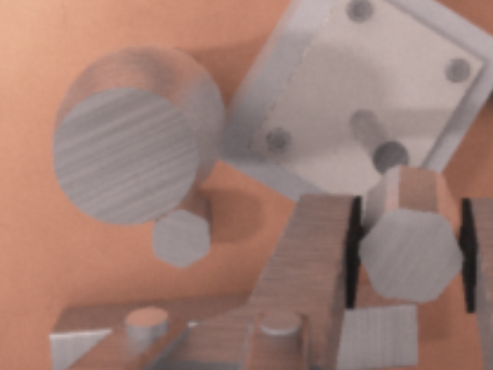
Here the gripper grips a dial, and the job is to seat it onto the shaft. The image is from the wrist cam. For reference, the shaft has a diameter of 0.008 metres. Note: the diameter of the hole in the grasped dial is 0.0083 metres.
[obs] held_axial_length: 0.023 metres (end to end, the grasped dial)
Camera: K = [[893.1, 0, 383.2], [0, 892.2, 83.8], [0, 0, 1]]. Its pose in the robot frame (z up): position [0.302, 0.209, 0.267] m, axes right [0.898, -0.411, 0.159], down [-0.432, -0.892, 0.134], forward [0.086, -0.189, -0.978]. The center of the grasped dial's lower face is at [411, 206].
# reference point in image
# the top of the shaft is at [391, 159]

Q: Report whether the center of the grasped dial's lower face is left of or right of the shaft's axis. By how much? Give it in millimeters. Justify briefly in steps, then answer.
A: Leading end at [411, 206], shaft at [391, 159]
Gap along the axis ≈ 27.6 mm
Pushed straight on, it lands at [386, 172]
Its miss has a component of 4.2 px left
Scale that way ≈ 4.6 px/mm
Offset = 4.2 / 4.6 = 0.9 mm
Answer: 0.9 mm left
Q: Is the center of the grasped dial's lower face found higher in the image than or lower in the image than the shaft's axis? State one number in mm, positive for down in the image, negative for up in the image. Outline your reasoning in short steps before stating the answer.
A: Leading end at [411, 206], shaft at [391, 159]
Gap along the axis ≈ 27.6 mm
Pushed straight on, it lands at [386, 172]
Its miss has a component of 12.4 px down in the image
Scale that way ≈ 4.55 px/mm
Offset = 12.4 / 4.55 = 2.7 mm
Answer: +2.7
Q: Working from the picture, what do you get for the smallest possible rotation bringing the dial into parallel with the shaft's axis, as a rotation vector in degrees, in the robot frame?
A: [0, 12, 0]
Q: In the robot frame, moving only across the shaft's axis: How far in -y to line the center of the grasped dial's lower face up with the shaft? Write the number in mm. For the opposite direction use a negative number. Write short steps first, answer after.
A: Move right ≈ 0.9 mm, along [0.91, -0.42, 0.00]
Move down in the image ≈ -2.7 mm, along [-0.42, -0.91, 0.00]
y: 0.9 × -0.42 + -2.7 × -0.91 = 2.1 mm
Answer: -2.1
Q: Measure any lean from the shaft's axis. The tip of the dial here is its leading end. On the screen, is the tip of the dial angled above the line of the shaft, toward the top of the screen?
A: Yes
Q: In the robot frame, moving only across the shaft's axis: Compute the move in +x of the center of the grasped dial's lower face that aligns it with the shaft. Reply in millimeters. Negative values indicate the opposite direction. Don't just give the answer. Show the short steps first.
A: Move right ≈ 0.9 mm, along [0.91, -0.42, 0.00]
Move down in the image ≈ -2.7 mm, along [-0.42, -0.91, 0.00]
x: 0.9 × 0.91 + -2.7 × -0.42 = 2.0 mm
Answer: +2.0
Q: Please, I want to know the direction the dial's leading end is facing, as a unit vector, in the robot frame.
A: [0.21, 0.00, -0.98]
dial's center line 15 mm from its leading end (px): [411, 237]
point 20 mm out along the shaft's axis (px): [408, 182]
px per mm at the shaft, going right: 4.6
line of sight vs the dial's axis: 20°
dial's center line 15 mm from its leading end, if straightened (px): [427, 230]
